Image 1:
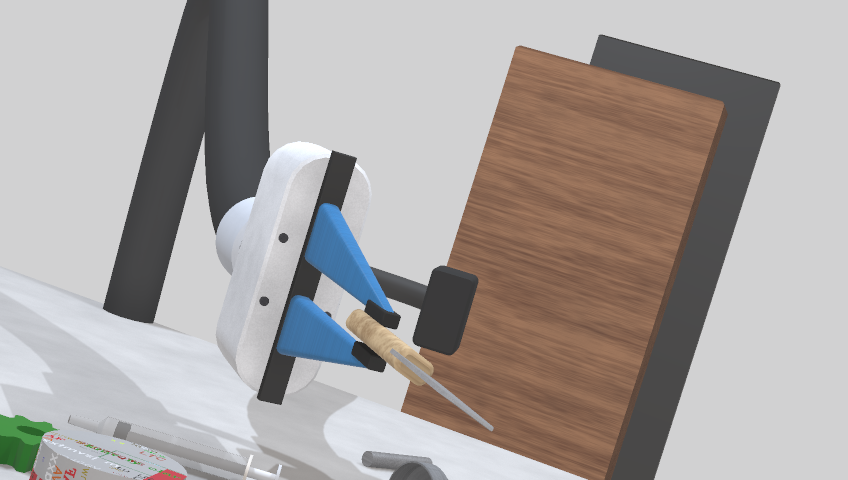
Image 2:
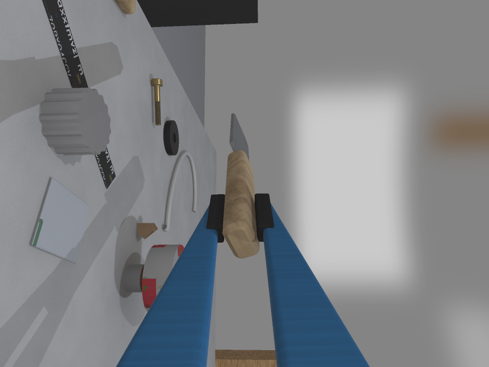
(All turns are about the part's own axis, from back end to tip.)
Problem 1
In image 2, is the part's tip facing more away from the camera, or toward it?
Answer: away
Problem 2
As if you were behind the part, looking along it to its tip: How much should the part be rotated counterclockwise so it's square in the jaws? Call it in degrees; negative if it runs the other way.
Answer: -21
